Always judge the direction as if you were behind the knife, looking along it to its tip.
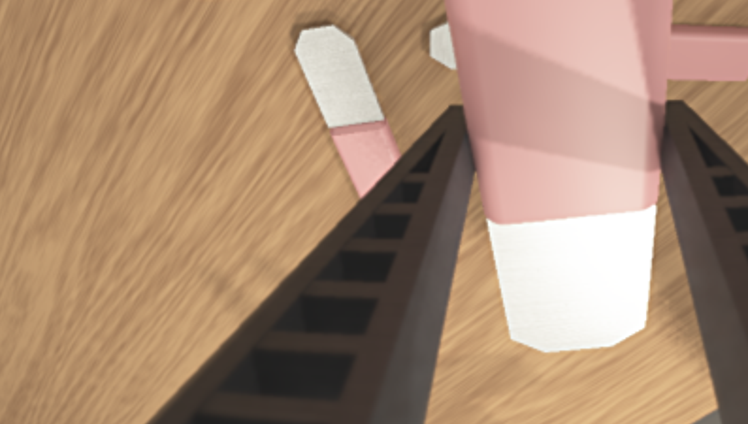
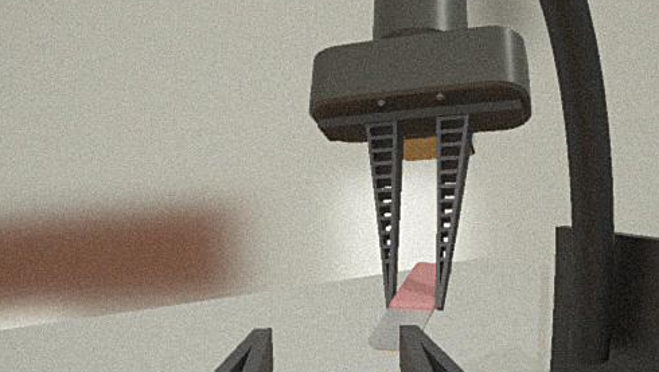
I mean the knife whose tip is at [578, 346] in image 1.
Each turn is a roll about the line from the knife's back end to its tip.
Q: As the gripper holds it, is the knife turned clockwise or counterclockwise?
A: Counterclockwise
